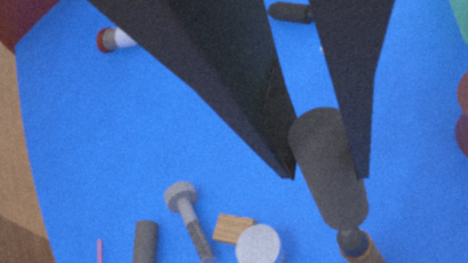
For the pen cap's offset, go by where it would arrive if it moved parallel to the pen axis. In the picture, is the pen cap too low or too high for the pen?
It's too low in the picture.

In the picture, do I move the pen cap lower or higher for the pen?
Move it higher in the picture.

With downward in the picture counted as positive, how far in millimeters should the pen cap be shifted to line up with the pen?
-1 mm

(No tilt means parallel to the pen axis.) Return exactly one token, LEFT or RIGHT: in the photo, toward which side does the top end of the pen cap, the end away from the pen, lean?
RIGHT

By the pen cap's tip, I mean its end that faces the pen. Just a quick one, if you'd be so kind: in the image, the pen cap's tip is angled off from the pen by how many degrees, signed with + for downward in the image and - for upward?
+3°

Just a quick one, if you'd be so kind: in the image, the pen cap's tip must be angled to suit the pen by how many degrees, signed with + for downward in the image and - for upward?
-3°

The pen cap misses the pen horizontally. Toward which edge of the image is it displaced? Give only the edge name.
right
